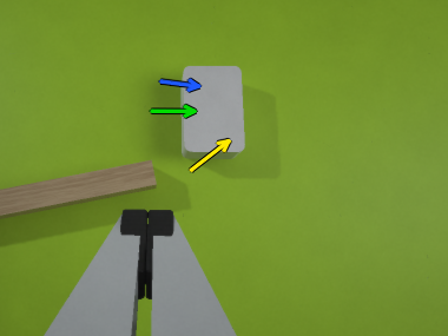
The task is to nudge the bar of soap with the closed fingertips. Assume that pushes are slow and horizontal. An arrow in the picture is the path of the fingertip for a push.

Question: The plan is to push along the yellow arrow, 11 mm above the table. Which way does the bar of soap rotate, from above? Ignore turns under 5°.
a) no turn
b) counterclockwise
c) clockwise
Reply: b
